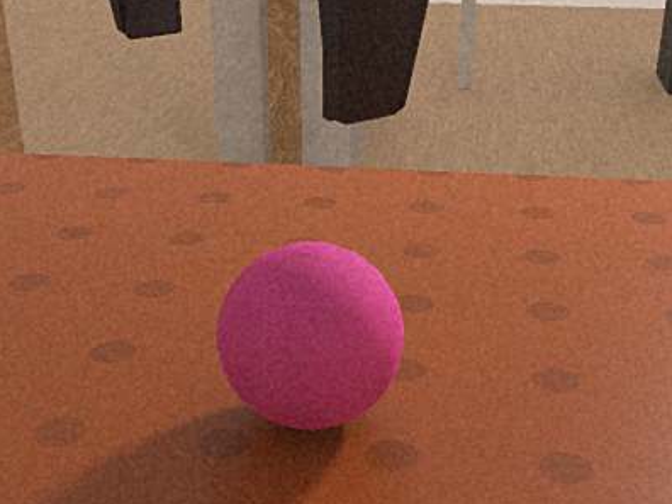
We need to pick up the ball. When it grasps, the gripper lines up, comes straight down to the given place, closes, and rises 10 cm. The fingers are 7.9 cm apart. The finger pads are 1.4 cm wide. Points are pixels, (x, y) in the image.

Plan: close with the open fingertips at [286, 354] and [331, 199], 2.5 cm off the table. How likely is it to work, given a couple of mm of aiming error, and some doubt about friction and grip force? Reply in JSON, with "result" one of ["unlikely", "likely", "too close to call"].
{"result": "too close to call"}
